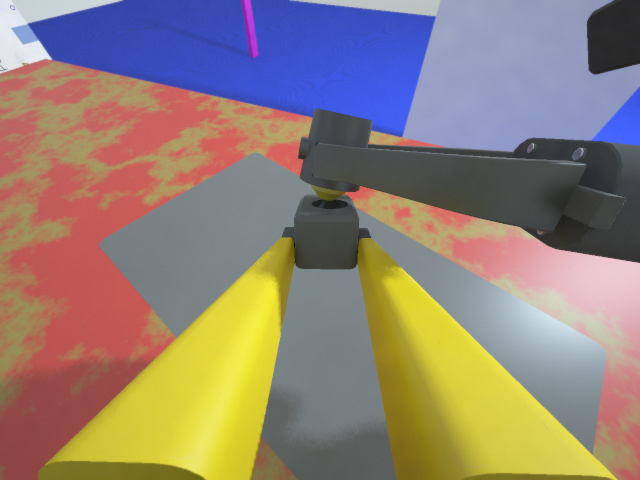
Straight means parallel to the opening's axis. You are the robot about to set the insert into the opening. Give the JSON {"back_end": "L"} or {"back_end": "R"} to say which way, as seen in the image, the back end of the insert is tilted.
{"back_end": "R"}
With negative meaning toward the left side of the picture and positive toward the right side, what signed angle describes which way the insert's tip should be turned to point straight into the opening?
+11°
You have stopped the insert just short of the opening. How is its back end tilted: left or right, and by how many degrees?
Right, 11°
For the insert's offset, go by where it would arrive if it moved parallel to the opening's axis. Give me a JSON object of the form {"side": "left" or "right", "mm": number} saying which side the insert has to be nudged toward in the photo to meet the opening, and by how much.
{"side": "right", "mm": 2.0}
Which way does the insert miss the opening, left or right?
left
